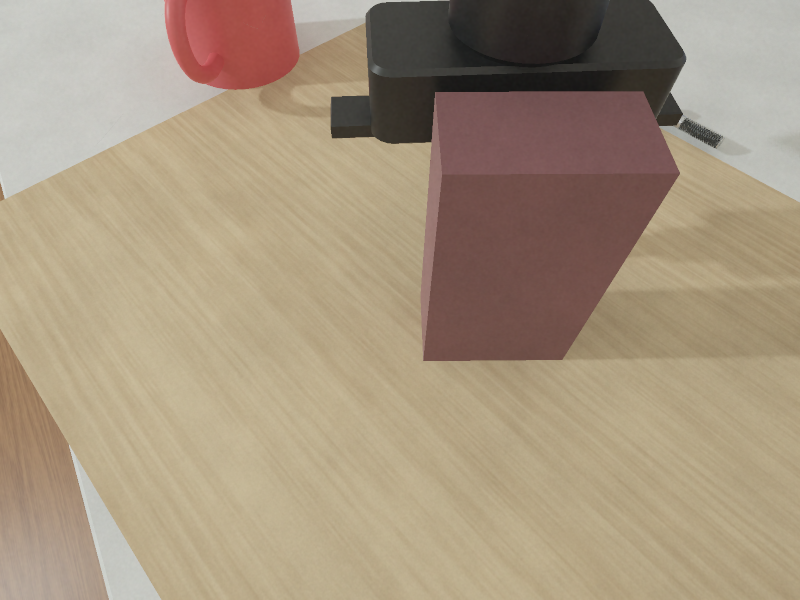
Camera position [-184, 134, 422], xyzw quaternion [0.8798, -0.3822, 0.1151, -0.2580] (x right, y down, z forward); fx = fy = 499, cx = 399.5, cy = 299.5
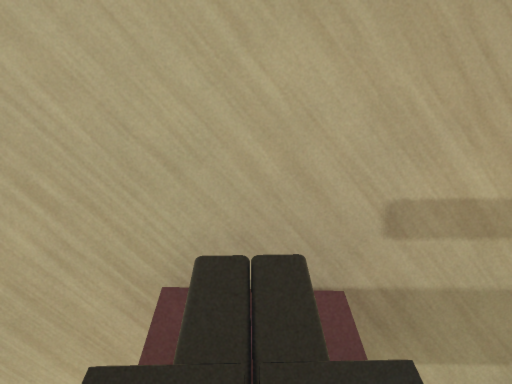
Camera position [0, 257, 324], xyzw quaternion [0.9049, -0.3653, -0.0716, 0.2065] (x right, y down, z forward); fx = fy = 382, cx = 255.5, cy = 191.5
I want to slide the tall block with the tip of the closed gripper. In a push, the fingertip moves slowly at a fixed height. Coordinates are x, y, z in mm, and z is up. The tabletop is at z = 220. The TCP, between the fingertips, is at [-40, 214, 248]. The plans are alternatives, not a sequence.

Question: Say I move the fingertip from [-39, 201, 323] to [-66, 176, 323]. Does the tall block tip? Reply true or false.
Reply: true

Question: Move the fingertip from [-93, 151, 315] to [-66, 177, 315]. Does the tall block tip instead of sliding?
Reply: Yes
